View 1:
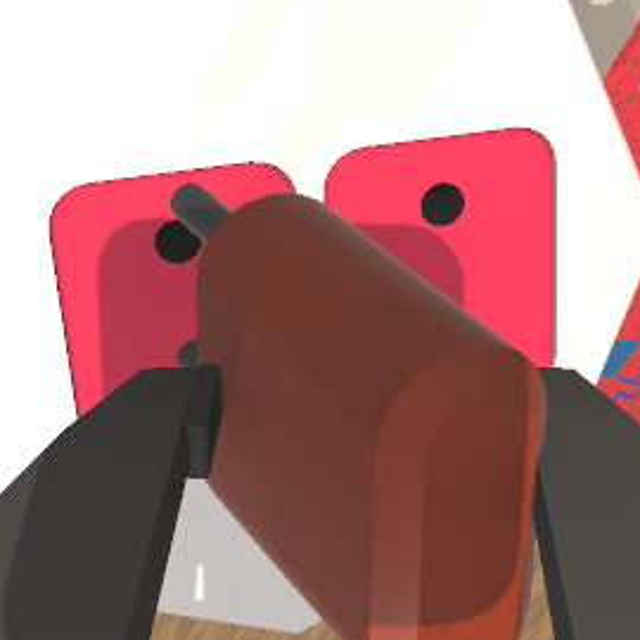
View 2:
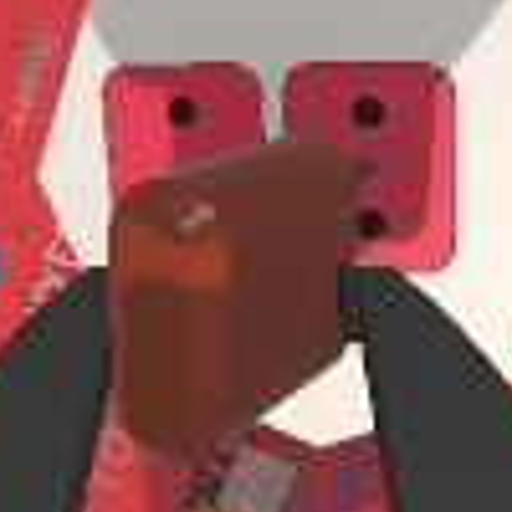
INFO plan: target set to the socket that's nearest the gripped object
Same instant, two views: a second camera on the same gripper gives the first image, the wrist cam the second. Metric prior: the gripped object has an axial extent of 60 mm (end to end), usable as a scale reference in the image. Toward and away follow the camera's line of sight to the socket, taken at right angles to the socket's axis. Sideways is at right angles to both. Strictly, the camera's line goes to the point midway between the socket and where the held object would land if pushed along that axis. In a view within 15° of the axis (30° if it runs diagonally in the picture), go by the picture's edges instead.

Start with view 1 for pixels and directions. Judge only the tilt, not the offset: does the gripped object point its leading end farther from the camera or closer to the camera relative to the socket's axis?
closer

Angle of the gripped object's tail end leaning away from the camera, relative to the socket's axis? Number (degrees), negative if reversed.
7

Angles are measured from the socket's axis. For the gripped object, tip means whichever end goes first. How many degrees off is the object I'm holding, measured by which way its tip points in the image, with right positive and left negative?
-13°

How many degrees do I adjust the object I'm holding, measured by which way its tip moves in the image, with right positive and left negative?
13°

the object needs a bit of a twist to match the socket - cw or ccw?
ccw

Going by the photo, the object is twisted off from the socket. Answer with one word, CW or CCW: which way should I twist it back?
CCW

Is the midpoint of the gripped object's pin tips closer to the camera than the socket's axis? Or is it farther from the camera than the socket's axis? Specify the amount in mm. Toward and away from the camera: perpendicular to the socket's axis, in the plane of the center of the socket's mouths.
closer, 7.3 mm

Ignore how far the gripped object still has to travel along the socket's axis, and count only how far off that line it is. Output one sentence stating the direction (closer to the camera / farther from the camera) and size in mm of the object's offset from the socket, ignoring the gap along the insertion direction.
The object is 7.3 mm closer to the camera.
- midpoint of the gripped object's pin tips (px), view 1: (189,279)
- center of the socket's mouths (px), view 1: (186,316)
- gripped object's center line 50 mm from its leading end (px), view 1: (414,492)
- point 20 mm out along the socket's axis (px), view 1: (214,389)
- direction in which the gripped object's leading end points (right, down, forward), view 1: [-0.49, -0.45, 0.75]
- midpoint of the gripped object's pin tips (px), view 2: (362,225)
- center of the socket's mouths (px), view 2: (369,169)
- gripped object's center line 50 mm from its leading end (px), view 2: (197,310)
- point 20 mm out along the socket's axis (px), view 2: (347,202)
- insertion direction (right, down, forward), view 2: [0.25, -0.35, 0.90]
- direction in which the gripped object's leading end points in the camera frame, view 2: [0.49, -0.27, 0.83]
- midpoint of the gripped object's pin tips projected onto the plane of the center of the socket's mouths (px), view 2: (369,213)
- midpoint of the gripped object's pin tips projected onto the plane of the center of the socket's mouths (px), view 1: (180,257)
